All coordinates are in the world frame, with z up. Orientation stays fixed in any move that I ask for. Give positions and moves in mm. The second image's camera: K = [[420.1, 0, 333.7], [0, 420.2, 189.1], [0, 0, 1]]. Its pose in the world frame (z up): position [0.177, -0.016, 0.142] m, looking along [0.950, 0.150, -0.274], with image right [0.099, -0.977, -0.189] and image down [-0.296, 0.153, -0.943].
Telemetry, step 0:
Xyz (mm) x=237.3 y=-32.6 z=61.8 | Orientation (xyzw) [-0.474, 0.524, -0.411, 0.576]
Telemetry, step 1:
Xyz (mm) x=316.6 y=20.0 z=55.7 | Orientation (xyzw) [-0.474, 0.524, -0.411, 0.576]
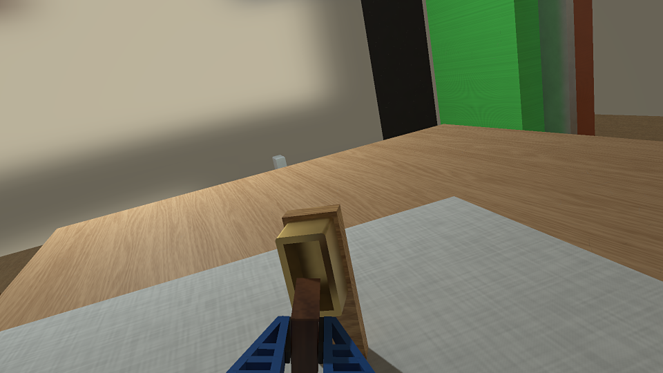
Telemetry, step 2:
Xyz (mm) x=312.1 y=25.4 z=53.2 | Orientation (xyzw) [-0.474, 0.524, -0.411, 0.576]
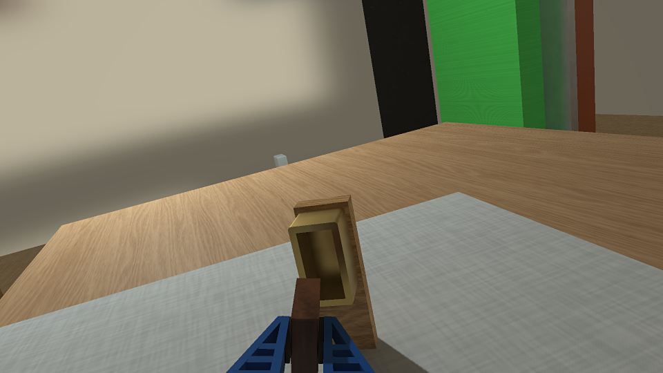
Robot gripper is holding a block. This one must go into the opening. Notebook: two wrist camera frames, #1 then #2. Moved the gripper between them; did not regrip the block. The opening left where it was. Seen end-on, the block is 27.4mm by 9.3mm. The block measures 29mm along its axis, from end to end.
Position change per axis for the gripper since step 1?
x=-4.5 y=5.4 z=-2.5
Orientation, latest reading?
[-0.474, 0.524, -0.411, 0.576]
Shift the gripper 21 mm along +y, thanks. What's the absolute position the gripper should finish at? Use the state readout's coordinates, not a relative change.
x=312.1 y=46.4 z=53.2
